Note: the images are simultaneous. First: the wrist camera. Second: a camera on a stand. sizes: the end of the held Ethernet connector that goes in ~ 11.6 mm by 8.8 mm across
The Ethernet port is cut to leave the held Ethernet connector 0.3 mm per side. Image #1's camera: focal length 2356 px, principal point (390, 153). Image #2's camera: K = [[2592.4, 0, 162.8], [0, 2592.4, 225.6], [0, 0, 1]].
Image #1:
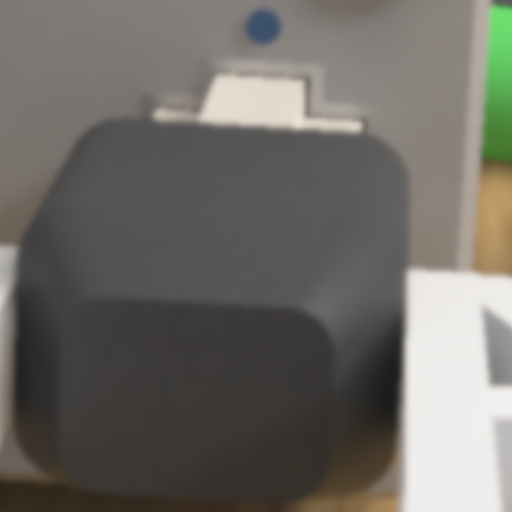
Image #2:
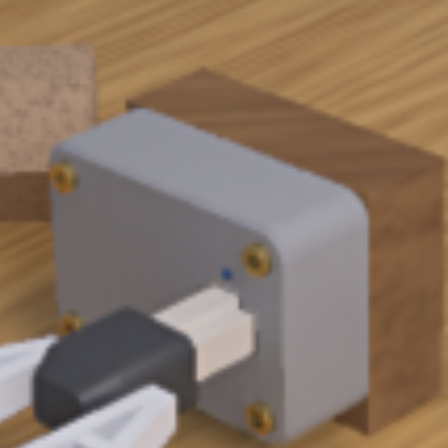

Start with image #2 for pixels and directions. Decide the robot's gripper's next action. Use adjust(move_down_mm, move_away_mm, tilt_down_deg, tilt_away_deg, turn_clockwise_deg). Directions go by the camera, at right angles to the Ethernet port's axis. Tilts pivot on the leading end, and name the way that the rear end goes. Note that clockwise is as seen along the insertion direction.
adjust(0.1, 0.1, 0, 0, 0)
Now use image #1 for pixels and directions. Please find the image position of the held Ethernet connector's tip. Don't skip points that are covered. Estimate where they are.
(256, 170)
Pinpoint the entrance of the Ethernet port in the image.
(257, 172)
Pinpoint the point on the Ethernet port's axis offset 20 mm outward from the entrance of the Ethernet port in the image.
(229, 281)
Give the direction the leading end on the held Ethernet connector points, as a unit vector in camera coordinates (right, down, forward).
[0.01, -0.26, 0.97]
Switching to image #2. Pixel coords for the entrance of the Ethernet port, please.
(229, 321)
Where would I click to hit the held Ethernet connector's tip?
(228, 320)
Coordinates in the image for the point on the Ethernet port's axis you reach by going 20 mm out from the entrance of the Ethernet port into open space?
(138, 368)
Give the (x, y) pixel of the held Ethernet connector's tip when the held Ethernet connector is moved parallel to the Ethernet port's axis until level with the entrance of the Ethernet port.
(229, 320)
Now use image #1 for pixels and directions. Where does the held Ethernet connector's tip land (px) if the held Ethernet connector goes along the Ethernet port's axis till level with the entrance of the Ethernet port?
(257, 169)
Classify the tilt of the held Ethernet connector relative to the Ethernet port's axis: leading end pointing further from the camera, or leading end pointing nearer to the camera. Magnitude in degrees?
0°
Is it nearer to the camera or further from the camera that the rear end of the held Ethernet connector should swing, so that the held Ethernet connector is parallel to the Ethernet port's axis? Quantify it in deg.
0°
